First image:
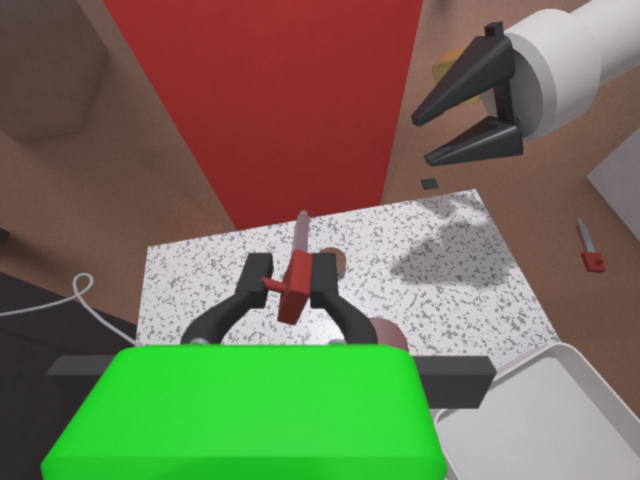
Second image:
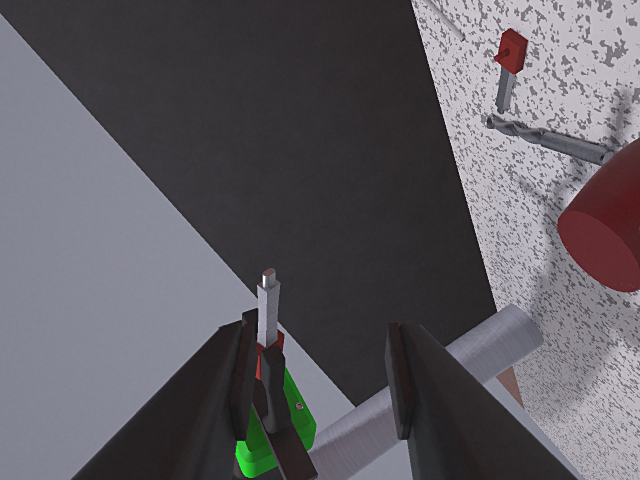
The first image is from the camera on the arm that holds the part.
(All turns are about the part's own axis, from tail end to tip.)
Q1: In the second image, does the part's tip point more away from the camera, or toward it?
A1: toward

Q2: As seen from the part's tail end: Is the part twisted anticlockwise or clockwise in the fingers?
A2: clockwise

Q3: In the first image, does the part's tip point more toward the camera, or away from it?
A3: away

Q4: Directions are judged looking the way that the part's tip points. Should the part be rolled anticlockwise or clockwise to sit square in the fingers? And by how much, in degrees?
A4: 21° anticlockwise
